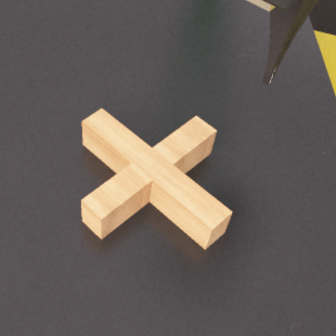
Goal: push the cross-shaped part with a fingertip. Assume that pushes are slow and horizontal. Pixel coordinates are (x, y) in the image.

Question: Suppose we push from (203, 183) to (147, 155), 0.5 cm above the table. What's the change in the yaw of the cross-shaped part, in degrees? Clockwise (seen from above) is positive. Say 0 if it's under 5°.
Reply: -27

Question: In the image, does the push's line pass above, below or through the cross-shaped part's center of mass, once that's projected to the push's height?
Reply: Above it

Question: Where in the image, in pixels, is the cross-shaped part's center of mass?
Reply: (150, 175)

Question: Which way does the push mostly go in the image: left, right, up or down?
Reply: left
